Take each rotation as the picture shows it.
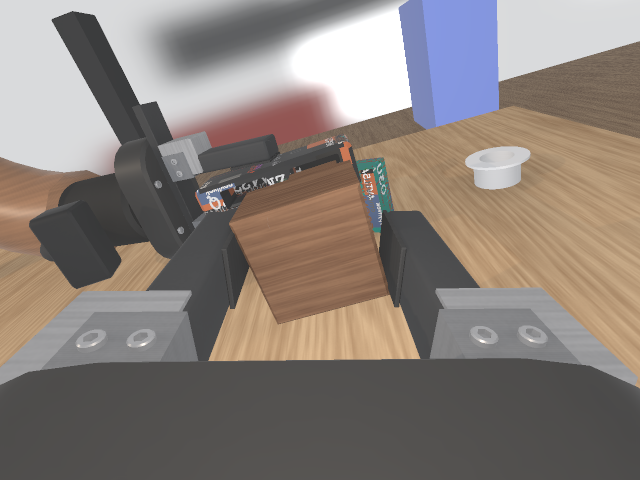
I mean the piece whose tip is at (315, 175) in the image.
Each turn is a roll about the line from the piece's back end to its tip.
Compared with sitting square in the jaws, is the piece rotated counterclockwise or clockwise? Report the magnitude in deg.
18° counterclockwise
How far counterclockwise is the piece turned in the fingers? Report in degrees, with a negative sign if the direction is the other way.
18
